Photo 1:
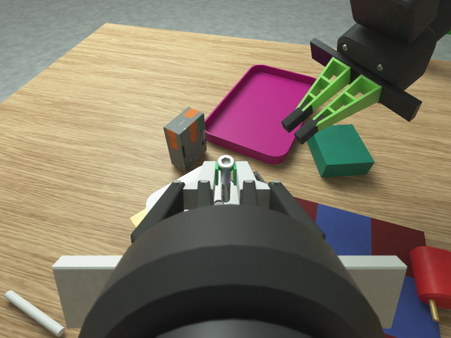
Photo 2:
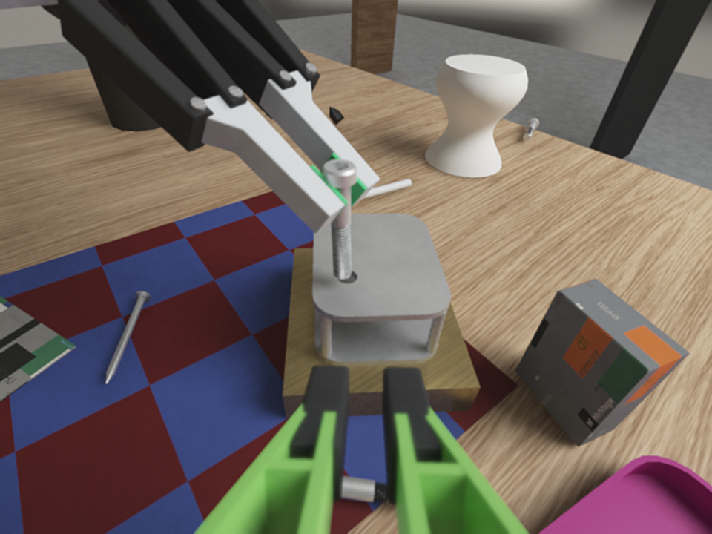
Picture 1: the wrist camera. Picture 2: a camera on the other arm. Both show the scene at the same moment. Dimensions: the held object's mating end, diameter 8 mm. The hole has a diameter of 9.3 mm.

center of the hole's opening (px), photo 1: (218, 204)
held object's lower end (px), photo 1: (225, 198)
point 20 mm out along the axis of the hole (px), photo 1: (218, 190)
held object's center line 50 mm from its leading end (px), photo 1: (225, 161)
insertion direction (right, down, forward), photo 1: [0.00, 0.64, 0.77]
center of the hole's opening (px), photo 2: (347, 276)
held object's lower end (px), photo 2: (342, 273)
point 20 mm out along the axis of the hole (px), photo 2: (348, 241)
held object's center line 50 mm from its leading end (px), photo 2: (339, 166)
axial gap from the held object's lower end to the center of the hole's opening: 6.5 mm
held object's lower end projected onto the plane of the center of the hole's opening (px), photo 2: (342, 284)
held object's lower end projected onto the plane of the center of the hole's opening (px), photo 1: (225, 203)
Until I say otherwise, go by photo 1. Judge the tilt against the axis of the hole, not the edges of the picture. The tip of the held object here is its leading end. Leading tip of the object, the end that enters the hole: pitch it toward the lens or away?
Toward the lens
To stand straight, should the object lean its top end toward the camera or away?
away
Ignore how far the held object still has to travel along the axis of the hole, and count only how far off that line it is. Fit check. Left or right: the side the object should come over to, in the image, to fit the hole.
Left
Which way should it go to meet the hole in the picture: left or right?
Left
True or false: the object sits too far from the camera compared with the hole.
True
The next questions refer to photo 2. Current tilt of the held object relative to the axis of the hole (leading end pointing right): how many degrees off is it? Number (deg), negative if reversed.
2
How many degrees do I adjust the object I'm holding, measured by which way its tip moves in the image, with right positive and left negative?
-2°
